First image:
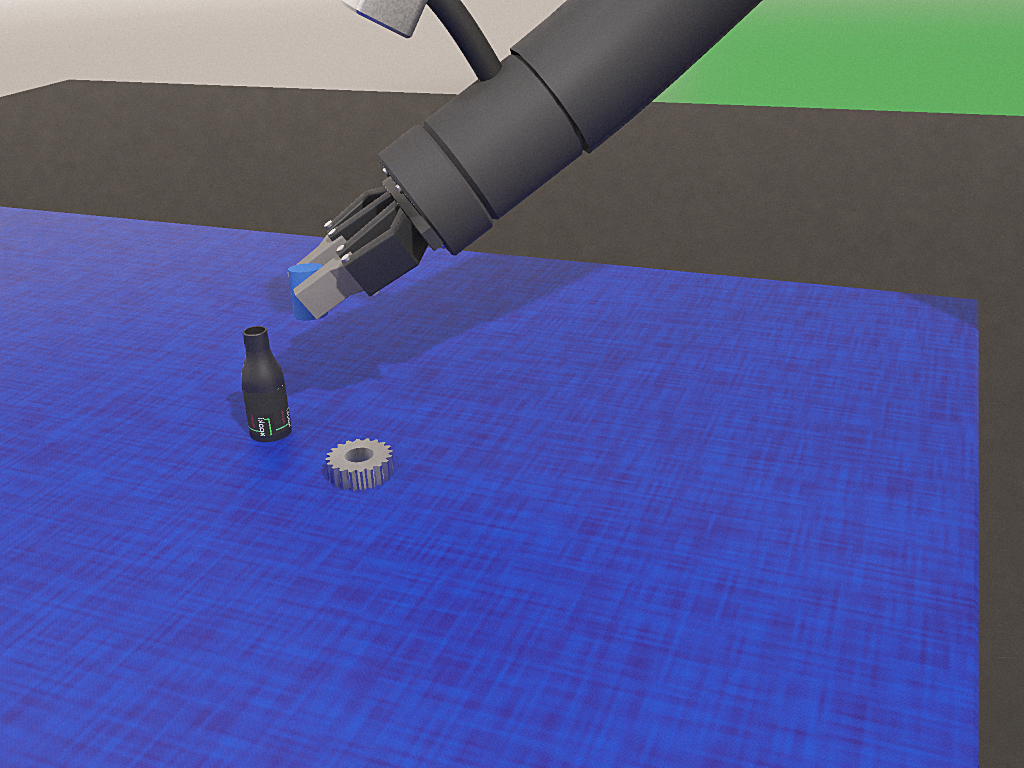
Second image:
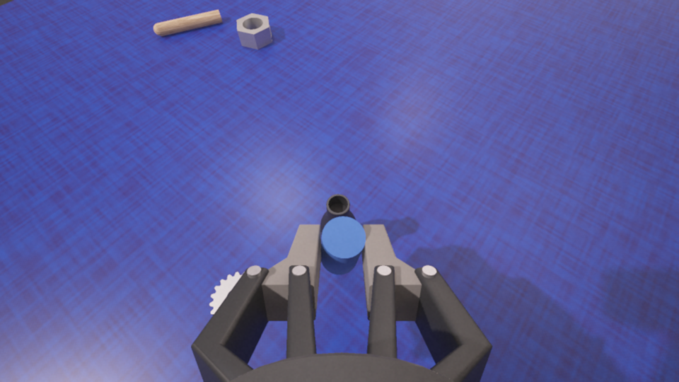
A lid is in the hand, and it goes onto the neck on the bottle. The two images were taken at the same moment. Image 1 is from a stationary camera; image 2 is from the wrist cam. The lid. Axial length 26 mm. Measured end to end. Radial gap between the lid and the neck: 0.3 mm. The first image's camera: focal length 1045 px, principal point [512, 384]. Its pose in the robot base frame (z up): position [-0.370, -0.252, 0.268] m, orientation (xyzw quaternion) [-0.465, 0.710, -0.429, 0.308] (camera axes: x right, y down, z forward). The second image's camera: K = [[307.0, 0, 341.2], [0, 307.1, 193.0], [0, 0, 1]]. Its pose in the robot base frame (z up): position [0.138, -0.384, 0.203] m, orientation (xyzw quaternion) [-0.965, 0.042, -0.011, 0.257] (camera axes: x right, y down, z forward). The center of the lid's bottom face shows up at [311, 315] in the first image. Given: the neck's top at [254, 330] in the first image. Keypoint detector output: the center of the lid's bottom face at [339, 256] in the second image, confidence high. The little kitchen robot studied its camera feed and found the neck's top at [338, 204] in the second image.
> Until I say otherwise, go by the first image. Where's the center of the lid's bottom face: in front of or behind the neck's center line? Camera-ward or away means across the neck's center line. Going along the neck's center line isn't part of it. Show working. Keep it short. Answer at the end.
The first image: lower end at [311, 315], neck at [254, 330]
The second image: lower end at [339, 256], neck at [338, 204]
Let g be the gap along the axis, d the offset away from the first image's camera, and s the offset to the right in the first image
s ≈ 29.5 mm
In the first image it looks 3.8 mm out along the axis: 0.93 g + 0.37 d - 0.01 s = 3.8
In the second image it looks -0.1 mm across the axis (right is positive): 1.0 d - 0.08 s = -0.1
Solving: g = 3.5 mm, d = 2.3 mm
Answer: Behind
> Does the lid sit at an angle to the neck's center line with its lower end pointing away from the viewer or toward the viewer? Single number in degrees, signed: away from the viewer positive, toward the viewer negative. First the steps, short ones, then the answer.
If it were straight, the lid would be seen about 68° from end-on
It's seen about 73° from end-on
Its back end leans 73 - 68 = 5° away from the viewer, so its lower end points toward the viewer
Answer: -5
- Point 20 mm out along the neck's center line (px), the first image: [248, 294]
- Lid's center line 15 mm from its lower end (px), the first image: [307, 287]
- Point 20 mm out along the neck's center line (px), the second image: [337, 184]
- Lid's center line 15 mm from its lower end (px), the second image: [341, 245]
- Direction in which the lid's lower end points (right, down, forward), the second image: [-0.08, 0.48, 0.87]
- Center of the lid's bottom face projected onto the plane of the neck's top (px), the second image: [339, 258]
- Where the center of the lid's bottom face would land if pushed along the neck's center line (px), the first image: [312, 321]
